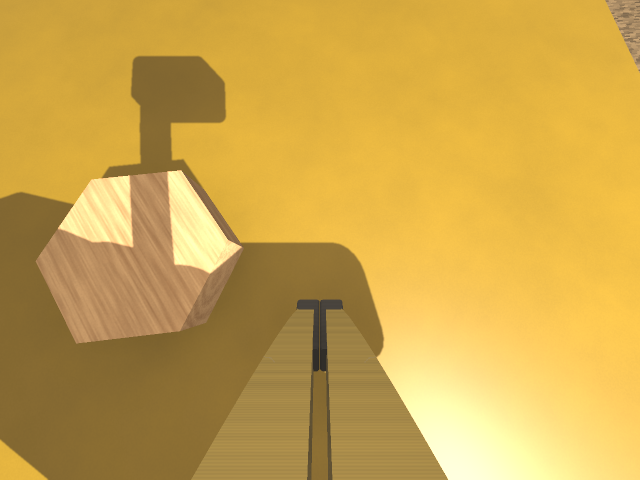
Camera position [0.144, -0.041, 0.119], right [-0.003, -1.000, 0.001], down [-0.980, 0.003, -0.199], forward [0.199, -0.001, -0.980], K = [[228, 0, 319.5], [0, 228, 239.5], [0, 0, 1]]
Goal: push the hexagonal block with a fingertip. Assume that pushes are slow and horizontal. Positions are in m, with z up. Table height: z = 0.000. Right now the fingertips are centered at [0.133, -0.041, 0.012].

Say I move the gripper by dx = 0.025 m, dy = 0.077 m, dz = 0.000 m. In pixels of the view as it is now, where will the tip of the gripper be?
[156, 256]

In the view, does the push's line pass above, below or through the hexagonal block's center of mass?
Through it

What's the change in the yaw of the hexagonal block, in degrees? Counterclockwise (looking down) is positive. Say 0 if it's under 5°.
0

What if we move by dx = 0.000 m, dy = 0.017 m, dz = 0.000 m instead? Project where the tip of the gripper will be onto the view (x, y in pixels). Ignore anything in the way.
[280, 310]

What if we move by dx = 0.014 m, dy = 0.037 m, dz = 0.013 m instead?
[226, 279]

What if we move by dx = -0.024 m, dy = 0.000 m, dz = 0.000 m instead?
[320, 370]
